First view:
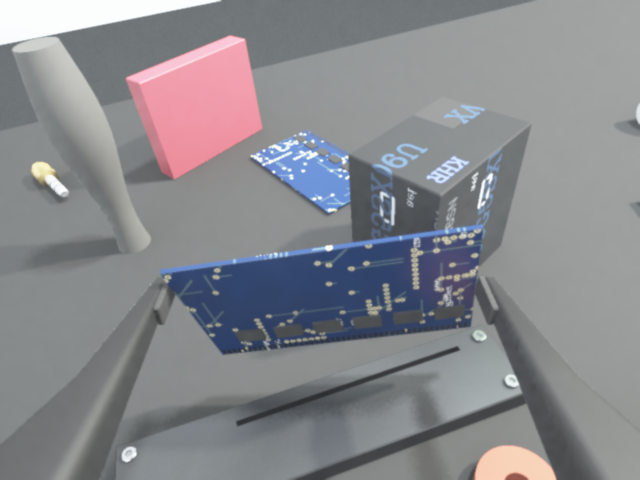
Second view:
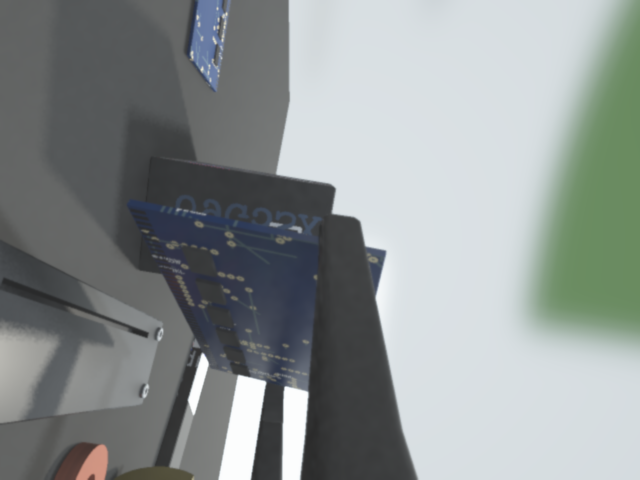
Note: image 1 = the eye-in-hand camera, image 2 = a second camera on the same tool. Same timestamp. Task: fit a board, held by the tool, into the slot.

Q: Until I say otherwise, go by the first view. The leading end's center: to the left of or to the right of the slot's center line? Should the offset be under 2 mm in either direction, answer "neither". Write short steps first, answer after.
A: Leading end at (342, 339), slot at (352, 384)
Gap along the axis ≈ 21.9 mm
Pushed straight in, it lands at (345, 371)
Its miss has a component of 6.6 px to the left
Scale that way ≈ 2.49 px/mm
Offset = 6.6 / 2.49 = 2.7 mm
=> left

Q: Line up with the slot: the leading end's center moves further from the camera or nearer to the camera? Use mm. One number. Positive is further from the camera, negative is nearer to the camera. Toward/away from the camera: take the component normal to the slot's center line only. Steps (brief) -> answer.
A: The first view: leading end at (342, 339), slot at (352, 384)
The second view: leading end at (181, 308), slot at (100, 318)
Let g be the gap along the axis, d the offset away from the first view's camera, and s the offset to the right in the first view
s ≈ -2.6 mm
In the first view it looks 16.0 mm out along the axis: 0.5 g + 0.87 d + 0.01 s = 16.0
In the second view it looks 20.1 mm out along the axis: 0.92 g + 0.13 d + 0.36 s = 20.1
Solving: g = 22.1 mm, d = 5.7 mm
=> -5.7

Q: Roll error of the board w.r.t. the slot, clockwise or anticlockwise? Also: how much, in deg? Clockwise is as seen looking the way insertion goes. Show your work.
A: Across its leading end, its midline runs from (229, 352) to (463, 326)
Matched to the slot, that would run from (230, 385) to (450, 296)
So it's rolled about 17° clockwise
=> 17° clockwise

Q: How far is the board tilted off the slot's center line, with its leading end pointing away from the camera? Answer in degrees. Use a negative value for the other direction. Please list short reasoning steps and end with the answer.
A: If it were straight, the board would be seen about 35° from end-on
It's seen about 29° from end-on
Its back end leans 35 - 29 = 6° nearer to the camera, so its leading end points further from the camera
=> 6

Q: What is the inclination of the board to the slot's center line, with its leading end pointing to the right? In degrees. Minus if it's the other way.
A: 6

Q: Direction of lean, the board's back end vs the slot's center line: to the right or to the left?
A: left
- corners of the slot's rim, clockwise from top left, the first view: (240, 419), (454, 347), (456, 351), (241, 425)
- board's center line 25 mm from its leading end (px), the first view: (330, 304)
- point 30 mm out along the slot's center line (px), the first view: (349, 339)
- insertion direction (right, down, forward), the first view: [0.09, 0.74, 0.67]
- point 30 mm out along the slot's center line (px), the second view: (204, 334)
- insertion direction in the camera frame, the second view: [-0.99, -0.16, -0.03]
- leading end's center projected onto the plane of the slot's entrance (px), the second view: (106, 296)
